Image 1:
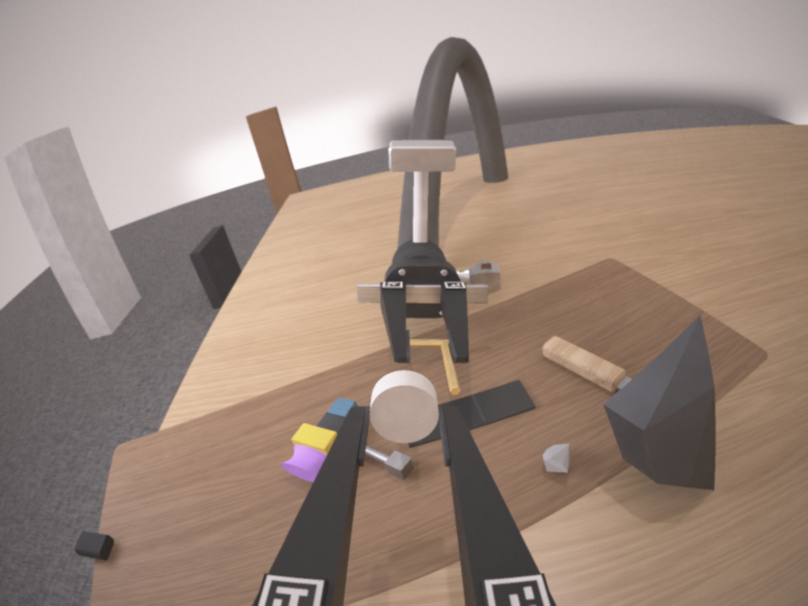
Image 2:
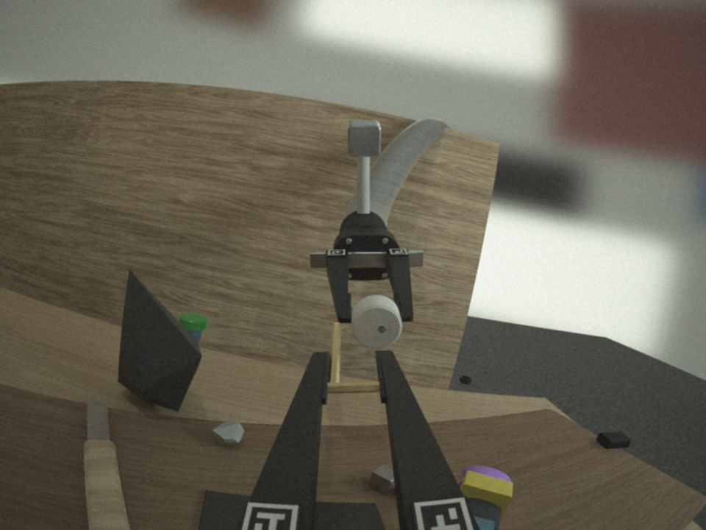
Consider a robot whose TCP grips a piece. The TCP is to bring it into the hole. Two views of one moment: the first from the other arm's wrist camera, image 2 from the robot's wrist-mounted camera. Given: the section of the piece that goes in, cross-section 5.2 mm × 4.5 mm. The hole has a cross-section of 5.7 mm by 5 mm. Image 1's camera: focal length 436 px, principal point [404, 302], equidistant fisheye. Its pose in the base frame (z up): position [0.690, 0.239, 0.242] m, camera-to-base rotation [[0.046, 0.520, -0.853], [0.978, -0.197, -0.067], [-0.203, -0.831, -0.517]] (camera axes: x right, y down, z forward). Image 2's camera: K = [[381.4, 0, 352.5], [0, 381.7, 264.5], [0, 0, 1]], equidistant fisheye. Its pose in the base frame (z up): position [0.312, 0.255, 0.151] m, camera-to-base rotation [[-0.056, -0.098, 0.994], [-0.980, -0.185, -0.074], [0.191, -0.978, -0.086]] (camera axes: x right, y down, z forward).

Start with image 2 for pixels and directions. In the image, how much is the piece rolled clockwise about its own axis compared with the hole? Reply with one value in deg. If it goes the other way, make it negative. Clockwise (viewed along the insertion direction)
-1
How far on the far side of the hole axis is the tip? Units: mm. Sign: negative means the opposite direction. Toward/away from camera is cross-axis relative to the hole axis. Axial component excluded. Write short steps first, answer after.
Image 2: tip at [336, 325], hole at [381, 329]
Image 1: tip at [455, 391], hole at [398, 398]
Let g be the gap along the axis, d the offset away from image 2's camera, and s the offset to the right in image 2
s ≈ -27.2 mm
In image 2 it looks -7.0 mm out along the axis: 0.49 g + 0.87 d + 0.1 s = -7.0
In image 1 it looks 4.1 mm out along the axis: 0.51 g - 0.86 d + 0.02 s = 4.1
Solving: g = 0.4 mm, d = -5.2 mm
=> -5.2
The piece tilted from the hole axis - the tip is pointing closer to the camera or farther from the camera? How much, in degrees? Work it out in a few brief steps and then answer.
Tip at [336, 325]
50 mm back along its center line: [334, 374]
If it were straight, that would be at [334, 373]
The difference has a component of 1.2 px farther from the camera
At about 1.64 px/mm, that's 1.2 / 1.64 = 0.7 mm
Its rear end leans asin(0.7 / 50) = 1° that way, so its tip points closer to the camera
=> closer, 1°
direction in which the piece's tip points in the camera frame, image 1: [0.00, 0.29, -0.96]
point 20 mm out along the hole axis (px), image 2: [384, 346]
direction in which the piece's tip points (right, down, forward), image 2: [-0.01, -0.34, 0.94]
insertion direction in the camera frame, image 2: [-0.01, -0.33, 0.94]
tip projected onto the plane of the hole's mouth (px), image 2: [336, 324]
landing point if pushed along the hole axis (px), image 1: [455, 391]
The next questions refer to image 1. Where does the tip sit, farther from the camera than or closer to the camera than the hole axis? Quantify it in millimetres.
closer, 1.0 mm
